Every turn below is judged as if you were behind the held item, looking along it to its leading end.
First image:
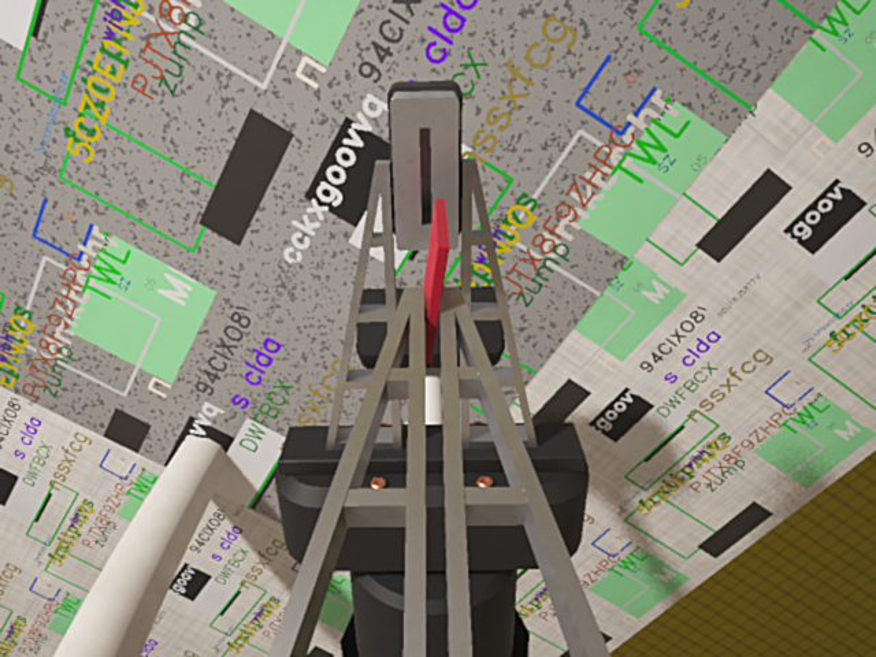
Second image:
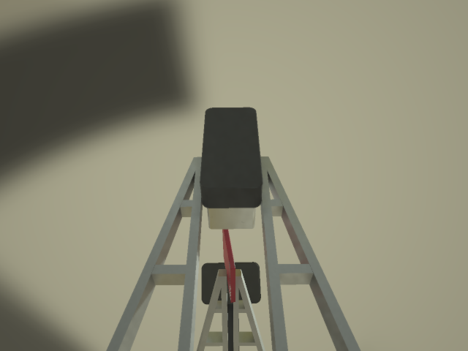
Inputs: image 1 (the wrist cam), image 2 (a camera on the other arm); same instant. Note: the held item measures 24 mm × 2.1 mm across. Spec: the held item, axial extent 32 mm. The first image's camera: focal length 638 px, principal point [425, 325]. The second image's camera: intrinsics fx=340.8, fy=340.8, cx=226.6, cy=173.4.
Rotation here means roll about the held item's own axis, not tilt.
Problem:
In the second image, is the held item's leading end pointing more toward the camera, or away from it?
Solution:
toward
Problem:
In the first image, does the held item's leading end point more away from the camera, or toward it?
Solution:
away
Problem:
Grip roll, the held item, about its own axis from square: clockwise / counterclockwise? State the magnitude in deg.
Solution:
clockwise, 9°
